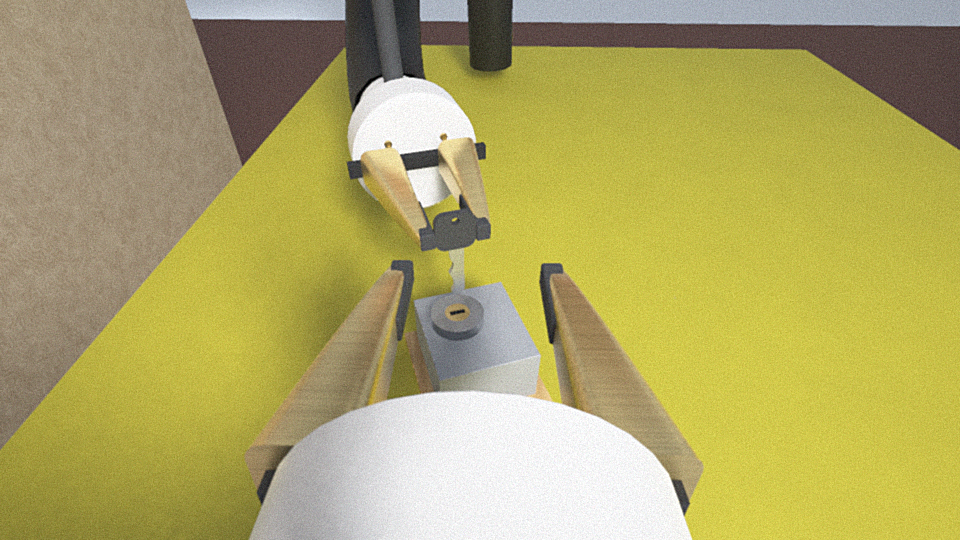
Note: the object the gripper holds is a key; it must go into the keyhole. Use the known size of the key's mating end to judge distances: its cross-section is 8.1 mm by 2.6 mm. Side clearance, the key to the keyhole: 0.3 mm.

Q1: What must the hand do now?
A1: It's lined up and straight, so slide it straight in.
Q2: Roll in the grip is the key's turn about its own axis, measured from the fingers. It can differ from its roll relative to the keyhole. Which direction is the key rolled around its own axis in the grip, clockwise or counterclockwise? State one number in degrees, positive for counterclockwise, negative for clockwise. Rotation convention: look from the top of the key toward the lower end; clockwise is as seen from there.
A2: 0.0
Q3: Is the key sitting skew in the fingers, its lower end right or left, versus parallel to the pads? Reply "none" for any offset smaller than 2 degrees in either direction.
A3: none
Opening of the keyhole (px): (457, 312)
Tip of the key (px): (456, 292)
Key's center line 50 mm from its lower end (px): (454, 215)
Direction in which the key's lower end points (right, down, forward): [0.00, 0.76, 0.65]
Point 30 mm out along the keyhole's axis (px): (456, 271)
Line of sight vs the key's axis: 47.4 degrees
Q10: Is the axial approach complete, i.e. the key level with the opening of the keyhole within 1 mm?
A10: No
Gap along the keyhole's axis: 14.9 mm
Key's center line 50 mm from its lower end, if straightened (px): (454, 215)
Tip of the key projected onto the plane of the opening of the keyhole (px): (457, 312)
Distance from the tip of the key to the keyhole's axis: 0.0 mm
